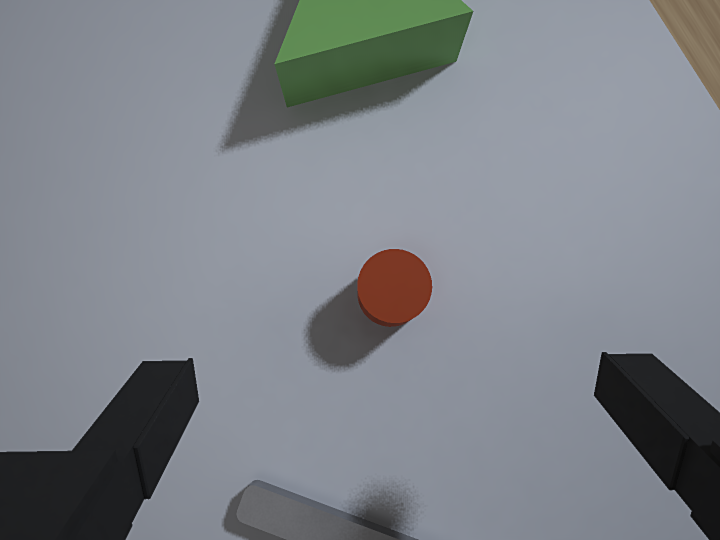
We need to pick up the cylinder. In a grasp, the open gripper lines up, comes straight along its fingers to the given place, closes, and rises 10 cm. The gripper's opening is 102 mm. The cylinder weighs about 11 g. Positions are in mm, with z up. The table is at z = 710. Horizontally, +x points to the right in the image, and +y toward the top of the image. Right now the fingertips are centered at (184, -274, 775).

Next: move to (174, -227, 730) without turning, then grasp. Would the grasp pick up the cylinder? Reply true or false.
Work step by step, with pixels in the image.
Open fingertips: (217, 240) and (497, 236)
Their height above the table: 20 mm
Way in: clear.
The fingers overlap it by 8 mm from their tips.
They only catch its edge, so the first finger pushes it aside.
Answer: false

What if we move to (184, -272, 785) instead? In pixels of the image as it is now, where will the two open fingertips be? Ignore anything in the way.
(182, 373) and (617, 366)

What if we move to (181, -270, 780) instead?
(175, 362) and (591, 356)

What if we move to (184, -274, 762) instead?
(211, 377) and (575, 371)

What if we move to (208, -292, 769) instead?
(291, 449) and (682, 442)

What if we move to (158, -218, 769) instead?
(122, 176) and (479, 171)
